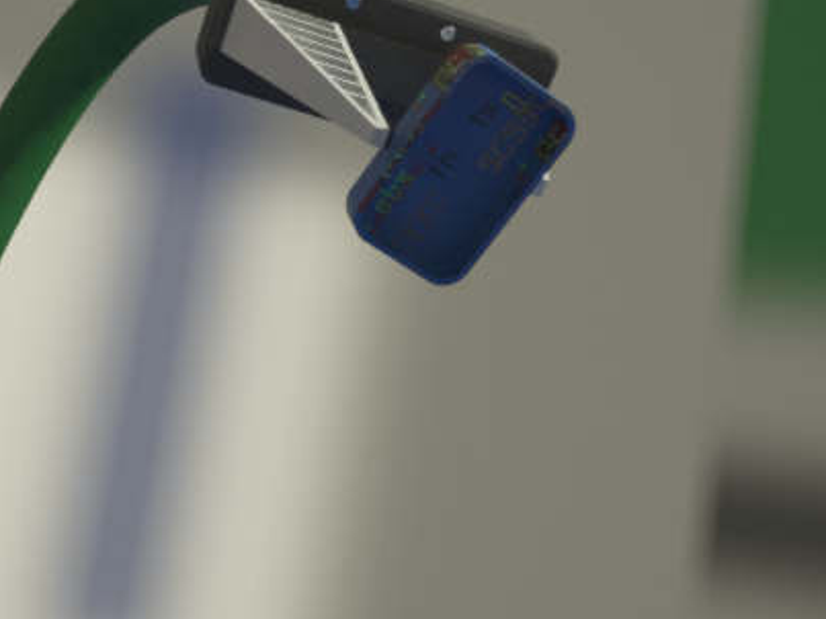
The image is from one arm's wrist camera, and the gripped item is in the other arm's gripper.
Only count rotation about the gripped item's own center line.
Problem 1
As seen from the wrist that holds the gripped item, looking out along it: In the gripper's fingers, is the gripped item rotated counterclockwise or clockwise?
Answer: counterclockwise

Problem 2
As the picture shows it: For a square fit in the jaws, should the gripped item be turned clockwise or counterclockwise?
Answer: counterclockwise

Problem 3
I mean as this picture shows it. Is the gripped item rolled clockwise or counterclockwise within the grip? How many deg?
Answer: 16° clockwise

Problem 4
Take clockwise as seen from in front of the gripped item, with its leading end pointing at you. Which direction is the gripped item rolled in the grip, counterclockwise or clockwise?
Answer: clockwise
